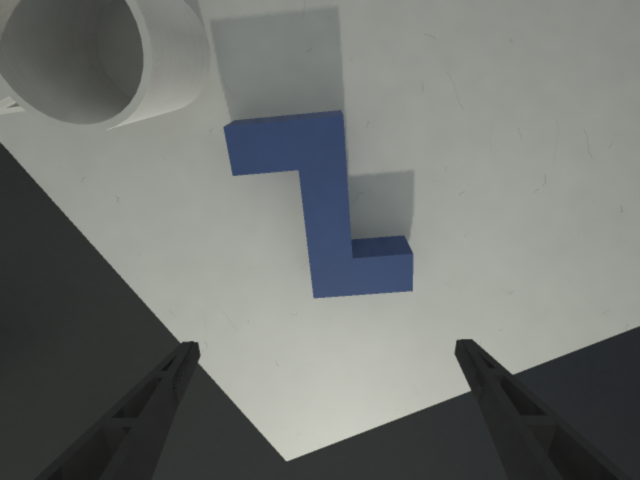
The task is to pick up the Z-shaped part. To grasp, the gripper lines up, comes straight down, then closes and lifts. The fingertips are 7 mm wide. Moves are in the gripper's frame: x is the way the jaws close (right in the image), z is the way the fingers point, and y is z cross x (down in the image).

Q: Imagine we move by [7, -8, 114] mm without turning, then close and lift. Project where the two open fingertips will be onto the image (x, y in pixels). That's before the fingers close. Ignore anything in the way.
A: [260, 220] and [411, 218]

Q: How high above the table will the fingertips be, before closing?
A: 34 mm

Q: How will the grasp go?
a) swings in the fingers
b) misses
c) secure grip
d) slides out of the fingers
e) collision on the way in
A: b
